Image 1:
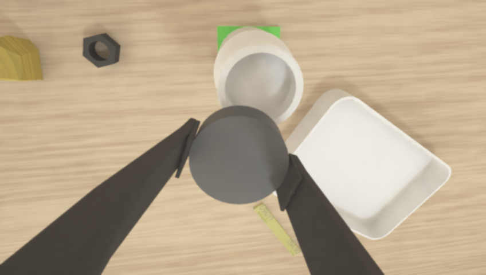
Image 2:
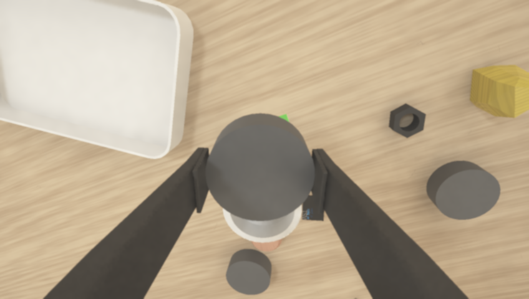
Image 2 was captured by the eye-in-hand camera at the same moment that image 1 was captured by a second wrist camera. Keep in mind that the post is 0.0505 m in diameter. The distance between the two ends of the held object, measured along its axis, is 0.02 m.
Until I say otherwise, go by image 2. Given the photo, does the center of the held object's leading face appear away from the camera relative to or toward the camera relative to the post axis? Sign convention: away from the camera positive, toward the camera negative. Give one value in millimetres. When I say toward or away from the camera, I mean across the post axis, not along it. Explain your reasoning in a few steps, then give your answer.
Image 2: leading end at (260, 159), post at (262, 211)
Image 1: leading end at (239, 147), post at (260, 90)
Let g be the gap along the axis, d the offset away from image 2's camera, and s the offset to the right in image 2
s ≈ -4.6 mm
In image 2 it looks -28.5 mm out along the axis: 0.55 g + 0.83 d + 0.02 s = -28.5
In image 1 it looks 27.6 mm out along the axis: 0.29 g - 0.62 d - 0.73 s = 27.6
Solving: g = 4.3 mm, d = -37.1 mm
=> -37.1
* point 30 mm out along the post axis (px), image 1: (267, 107)
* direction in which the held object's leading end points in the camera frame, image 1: [-0.01, -0.38, 0.93]
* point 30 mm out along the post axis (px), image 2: (258, 243)
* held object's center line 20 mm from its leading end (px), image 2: (260, 176)
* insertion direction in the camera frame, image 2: [0.04, -0.33, 0.94]
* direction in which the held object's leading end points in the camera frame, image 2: [-0.01, -0.38, 0.93]
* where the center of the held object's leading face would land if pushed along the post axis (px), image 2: (260, 156)
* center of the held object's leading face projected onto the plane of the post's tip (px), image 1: (238, 144)
